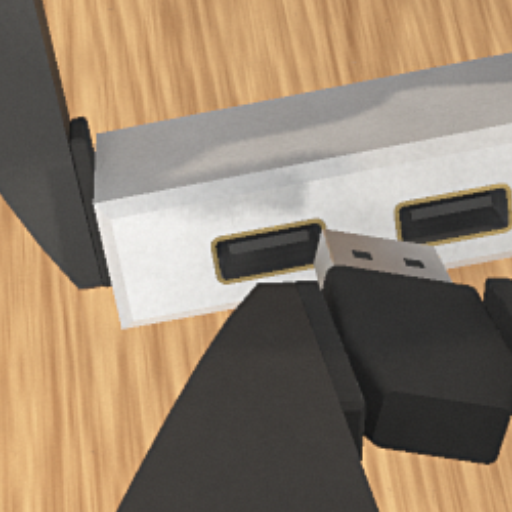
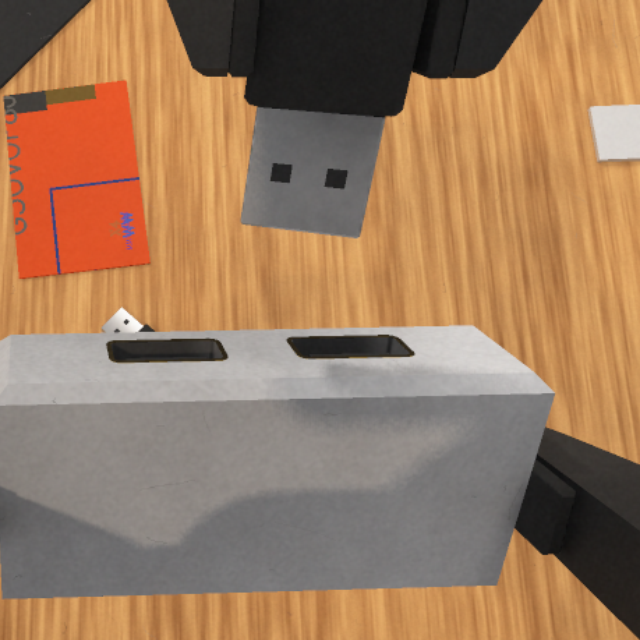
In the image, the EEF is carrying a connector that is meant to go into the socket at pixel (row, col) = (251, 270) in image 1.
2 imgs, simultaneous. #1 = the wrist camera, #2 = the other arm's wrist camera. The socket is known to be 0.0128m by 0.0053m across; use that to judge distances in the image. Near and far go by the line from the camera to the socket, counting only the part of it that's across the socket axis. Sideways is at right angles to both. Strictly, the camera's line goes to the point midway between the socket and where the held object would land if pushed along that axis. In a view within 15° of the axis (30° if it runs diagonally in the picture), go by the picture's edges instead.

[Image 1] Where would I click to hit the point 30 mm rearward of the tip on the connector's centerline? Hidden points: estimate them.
(433, 409)
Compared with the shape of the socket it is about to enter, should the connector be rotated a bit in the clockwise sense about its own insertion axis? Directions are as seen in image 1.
No
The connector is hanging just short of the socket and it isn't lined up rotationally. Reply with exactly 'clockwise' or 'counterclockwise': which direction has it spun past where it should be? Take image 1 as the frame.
clockwise
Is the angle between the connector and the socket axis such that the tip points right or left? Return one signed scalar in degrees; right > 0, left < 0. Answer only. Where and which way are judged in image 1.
+3
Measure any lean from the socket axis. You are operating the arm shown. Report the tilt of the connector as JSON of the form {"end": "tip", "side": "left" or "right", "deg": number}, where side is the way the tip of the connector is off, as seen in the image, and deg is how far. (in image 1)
{"end": "tip", "side": "right", "deg": 3}
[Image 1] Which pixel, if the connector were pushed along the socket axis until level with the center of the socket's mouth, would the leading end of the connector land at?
(344, 200)
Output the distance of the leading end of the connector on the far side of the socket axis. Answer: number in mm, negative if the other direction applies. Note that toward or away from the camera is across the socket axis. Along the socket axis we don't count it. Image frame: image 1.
-2.6
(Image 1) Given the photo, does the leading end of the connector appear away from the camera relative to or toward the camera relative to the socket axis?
Toward
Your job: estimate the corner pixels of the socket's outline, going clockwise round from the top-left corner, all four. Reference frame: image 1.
(214, 241), (320, 221), (326, 261), (221, 281)
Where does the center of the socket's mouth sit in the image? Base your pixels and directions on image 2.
(349, 346)
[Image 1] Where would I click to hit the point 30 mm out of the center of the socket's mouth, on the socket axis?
(311, 377)
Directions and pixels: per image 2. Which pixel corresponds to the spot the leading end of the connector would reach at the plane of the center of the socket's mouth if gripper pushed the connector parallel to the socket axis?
(281, 365)
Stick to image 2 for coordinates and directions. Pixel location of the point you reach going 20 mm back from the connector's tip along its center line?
(337, 17)
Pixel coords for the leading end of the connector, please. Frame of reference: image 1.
(373, 255)
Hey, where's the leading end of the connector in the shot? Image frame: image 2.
(299, 226)
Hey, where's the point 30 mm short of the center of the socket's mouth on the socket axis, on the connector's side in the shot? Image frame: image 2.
(394, 80)
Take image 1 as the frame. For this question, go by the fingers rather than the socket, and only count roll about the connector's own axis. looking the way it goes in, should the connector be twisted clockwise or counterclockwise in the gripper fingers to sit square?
counterclockwise
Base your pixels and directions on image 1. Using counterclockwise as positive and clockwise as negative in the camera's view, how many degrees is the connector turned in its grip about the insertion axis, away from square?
-10°
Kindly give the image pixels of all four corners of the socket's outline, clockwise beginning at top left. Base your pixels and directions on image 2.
(289, 339), (392, 336), (411, 354), (303, 357)
